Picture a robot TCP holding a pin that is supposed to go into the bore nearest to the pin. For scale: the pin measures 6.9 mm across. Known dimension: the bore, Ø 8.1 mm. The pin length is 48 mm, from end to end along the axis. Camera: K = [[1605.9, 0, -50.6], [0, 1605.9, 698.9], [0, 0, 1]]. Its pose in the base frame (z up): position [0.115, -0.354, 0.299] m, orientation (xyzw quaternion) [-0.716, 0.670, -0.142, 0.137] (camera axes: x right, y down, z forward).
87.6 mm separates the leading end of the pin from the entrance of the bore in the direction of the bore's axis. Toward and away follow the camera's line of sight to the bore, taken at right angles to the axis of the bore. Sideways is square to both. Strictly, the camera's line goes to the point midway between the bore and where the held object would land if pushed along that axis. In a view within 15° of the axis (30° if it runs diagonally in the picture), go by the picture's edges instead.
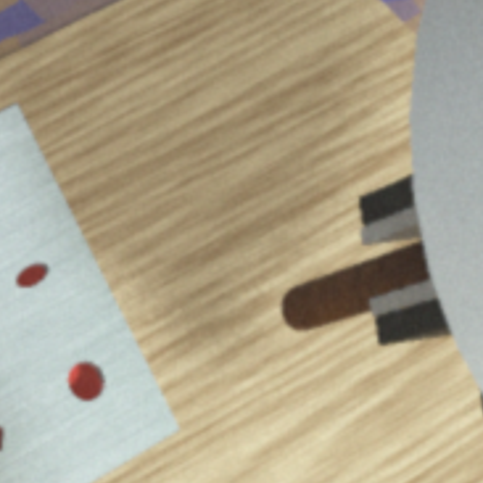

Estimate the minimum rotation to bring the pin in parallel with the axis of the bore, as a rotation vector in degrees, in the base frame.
[0, 0, 0]
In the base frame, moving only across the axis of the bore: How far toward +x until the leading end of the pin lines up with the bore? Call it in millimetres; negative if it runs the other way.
0.8
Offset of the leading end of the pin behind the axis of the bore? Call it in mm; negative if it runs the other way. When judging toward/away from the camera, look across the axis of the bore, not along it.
-1.9
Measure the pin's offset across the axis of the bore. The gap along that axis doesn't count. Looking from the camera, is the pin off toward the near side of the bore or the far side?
Near side
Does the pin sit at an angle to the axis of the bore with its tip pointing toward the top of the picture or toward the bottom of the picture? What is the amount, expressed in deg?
0.0°
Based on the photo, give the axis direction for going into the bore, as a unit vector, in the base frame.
[0.40, 0.31, -0.86]
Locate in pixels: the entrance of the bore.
(86, 381)
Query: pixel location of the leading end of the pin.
(301, 308)
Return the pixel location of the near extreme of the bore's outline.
(68, 387)
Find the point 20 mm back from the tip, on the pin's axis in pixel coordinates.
(375, 283)
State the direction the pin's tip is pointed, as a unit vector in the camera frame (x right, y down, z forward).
[-0.31, -0.06, 0.95]
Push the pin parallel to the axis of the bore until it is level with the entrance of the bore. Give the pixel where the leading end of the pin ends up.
(77, 383)
